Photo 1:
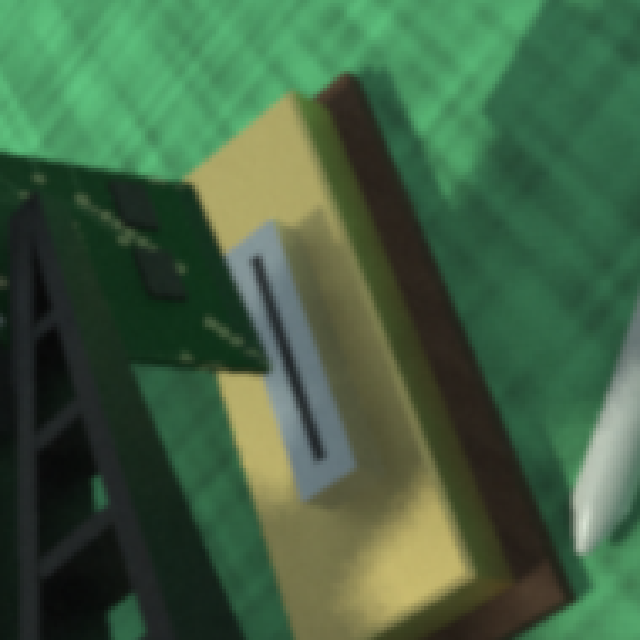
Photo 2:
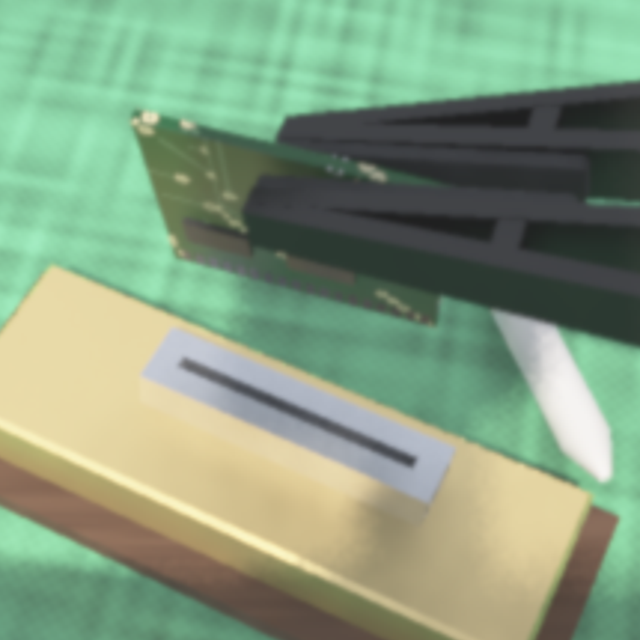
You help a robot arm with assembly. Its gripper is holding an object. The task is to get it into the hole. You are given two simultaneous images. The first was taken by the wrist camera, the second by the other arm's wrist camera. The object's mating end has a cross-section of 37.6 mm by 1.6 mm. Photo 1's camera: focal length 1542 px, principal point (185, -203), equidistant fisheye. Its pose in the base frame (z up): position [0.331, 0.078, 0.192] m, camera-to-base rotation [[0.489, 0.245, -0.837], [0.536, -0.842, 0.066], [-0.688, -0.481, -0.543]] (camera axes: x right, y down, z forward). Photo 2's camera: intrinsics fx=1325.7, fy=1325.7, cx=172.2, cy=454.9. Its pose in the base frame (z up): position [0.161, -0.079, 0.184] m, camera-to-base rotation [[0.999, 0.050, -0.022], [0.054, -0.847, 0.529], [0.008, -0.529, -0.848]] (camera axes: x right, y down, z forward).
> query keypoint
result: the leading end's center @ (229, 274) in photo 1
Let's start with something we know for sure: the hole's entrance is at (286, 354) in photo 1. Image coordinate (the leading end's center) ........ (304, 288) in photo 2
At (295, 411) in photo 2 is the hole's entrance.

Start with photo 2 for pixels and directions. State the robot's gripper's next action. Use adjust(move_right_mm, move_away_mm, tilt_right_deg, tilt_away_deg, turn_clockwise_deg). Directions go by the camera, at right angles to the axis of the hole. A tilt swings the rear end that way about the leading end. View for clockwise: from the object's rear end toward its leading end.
adjust(1.3, -7.9, 6, 17, 8)

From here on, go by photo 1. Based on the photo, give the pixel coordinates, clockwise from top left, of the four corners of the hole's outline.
(249, 260), (259, 252), (326, 457), (315, 464)

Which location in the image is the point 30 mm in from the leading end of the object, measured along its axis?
(35, 249)

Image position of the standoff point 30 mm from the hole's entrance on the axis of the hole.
(144, 299)

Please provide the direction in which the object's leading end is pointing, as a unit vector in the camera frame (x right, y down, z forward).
[0.87, 0.25, 0.42]

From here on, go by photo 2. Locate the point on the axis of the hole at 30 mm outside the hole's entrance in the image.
(315, 280)

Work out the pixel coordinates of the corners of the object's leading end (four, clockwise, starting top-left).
(179, 249), (439, 318), (435, 328), (175, 259)

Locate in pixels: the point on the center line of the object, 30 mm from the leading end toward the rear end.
(293, 188)

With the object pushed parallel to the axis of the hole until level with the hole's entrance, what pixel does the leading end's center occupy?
(293, 367)

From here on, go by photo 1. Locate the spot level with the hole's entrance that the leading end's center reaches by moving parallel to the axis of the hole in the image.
(314, 309)

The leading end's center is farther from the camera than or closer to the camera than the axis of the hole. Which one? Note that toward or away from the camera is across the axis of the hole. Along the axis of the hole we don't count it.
Closer
